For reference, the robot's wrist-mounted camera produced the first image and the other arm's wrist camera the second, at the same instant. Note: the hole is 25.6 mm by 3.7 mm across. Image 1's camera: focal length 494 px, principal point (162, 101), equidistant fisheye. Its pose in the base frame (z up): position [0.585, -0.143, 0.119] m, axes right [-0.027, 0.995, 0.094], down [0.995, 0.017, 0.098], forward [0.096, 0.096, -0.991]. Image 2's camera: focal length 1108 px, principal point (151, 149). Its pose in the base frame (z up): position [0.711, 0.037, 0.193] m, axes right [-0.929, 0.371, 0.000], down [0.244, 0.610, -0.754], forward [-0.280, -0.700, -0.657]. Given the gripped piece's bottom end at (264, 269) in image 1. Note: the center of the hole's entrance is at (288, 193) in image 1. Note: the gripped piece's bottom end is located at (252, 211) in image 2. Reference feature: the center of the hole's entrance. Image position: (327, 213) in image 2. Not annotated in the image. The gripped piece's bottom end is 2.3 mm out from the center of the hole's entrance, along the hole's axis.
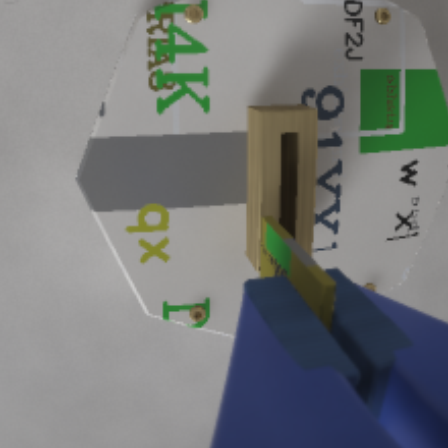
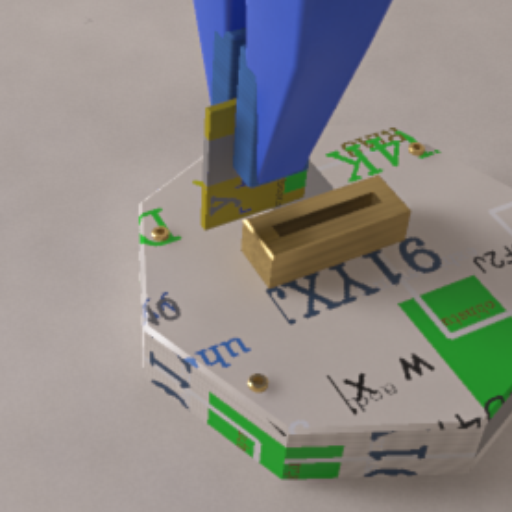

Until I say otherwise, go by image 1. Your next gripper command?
Shift the gripped piece 5.0 mm to the right and 15.7 mm toward the top of the picture. Then guide it straight in.
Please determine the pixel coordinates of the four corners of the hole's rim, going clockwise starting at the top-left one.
(281, 133), (298, 132), (294, 249), (278, 251)
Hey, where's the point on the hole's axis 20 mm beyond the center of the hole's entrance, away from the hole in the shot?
(327, 225)
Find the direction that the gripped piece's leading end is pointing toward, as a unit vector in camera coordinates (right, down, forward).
[-0.09, -0.10, 0.99]
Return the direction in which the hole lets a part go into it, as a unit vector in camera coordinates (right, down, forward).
[-0.09, -0.10, 0.99]
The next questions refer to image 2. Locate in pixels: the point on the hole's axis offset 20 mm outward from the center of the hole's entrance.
(338, 143)
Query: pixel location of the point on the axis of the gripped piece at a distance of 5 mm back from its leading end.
(254, 194)
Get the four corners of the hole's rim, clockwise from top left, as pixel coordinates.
(271, 226), (373, 191), (382, 202), (280, 237)
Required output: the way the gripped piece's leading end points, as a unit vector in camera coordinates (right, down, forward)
[0.00, 0.75, 0.66]
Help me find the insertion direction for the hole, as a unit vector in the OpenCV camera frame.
[0.00, 0.75, 0.66]
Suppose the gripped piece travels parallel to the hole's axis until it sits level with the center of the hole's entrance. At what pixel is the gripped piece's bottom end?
(252, 219)
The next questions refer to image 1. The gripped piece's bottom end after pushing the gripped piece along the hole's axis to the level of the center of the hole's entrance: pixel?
(261, 265)
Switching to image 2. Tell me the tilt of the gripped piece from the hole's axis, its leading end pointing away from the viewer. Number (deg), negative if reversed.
0
